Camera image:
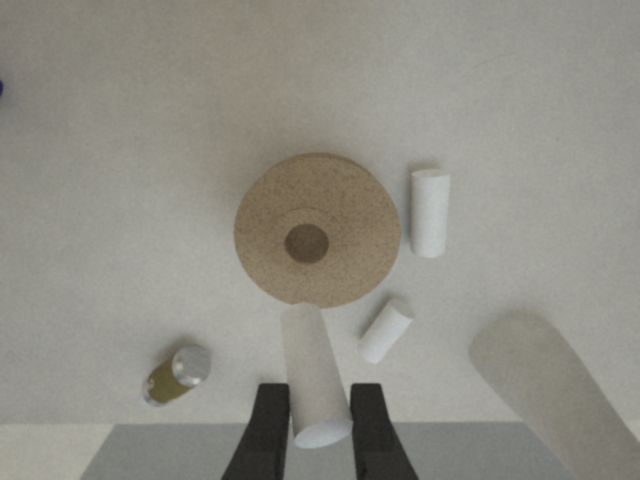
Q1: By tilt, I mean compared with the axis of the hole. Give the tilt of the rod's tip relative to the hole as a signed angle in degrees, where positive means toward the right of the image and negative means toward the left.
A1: -14°
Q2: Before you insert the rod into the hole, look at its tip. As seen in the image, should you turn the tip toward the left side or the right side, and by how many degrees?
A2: The right side, 14 degrees
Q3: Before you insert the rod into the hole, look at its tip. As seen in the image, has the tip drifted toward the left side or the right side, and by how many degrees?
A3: The left side, 14 degrees
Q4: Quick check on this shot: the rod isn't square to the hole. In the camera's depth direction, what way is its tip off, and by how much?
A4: Toward the camera, 7°
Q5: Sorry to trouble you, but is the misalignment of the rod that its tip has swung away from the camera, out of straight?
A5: No
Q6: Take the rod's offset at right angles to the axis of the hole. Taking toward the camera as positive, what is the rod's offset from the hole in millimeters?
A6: -15.2 mm
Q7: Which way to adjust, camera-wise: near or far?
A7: Near.
